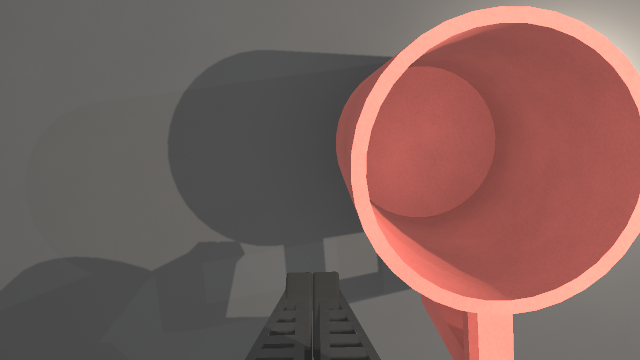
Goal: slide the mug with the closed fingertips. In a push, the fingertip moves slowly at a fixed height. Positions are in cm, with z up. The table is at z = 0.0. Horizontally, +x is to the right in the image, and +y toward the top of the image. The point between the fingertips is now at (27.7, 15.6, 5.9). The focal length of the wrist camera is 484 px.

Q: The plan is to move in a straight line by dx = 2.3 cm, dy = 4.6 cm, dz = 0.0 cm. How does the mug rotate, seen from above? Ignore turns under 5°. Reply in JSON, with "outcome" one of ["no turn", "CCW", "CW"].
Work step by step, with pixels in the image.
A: The push goes from (312, 278) to (386, 135).
In the image, it goes mostly up.
The center of mass is at (444, 168). Projected to the push's height, it's at (457, 174).
The push's line passes left of the center of mass.
Pushing up, left of the center of mass, turns it clockwise.
Answer: {"outcome": "CW"}
